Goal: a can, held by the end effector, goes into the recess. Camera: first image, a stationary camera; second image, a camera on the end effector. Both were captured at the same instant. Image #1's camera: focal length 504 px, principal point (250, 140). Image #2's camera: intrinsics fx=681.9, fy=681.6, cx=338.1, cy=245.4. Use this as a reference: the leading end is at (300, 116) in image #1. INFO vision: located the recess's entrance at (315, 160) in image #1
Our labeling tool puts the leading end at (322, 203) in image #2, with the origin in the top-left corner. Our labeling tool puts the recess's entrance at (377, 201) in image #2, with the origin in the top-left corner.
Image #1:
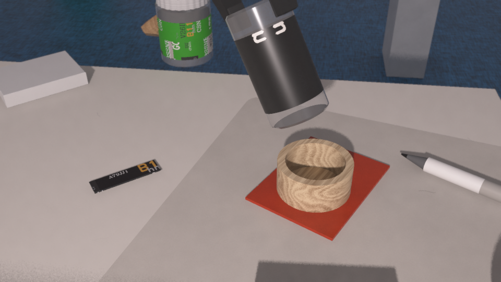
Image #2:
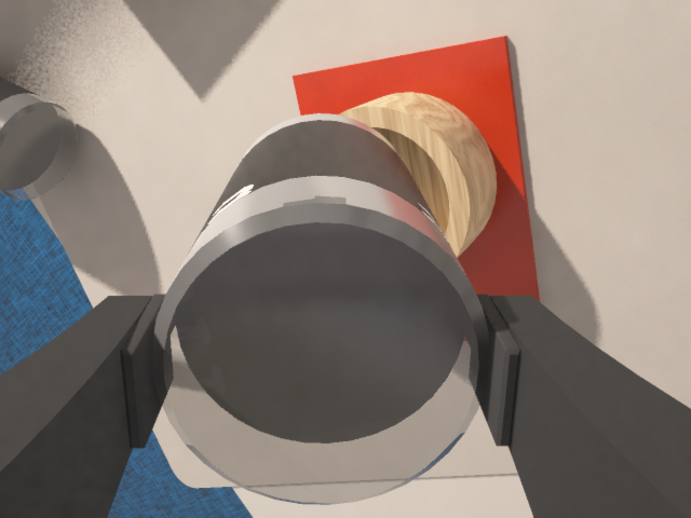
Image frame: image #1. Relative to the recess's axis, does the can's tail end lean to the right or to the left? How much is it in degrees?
Left, 25°
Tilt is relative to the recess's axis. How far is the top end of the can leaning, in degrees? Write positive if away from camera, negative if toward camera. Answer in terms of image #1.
+17°
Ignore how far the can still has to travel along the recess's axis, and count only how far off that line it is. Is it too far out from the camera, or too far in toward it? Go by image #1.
Too far in toward the camera, 7.0 mm.
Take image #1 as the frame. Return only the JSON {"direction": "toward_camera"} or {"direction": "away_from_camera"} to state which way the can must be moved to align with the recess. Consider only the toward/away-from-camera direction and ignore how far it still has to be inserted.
{"direction": "away_from_camera"}
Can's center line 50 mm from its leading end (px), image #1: (274, 53)
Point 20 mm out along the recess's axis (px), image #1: (317, 140)
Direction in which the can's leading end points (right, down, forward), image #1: [0.39, 0.89, 0.23]
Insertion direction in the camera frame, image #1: [0.01, 0.81, 0.58]
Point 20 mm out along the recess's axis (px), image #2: (349, 221)
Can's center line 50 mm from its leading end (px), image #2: (322, 273)
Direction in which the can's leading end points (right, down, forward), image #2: [-0.02, -0.32, 0.95]
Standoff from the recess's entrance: 45.7 mm
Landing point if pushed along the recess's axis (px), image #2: (395, 161)
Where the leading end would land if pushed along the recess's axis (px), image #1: (297, 164)
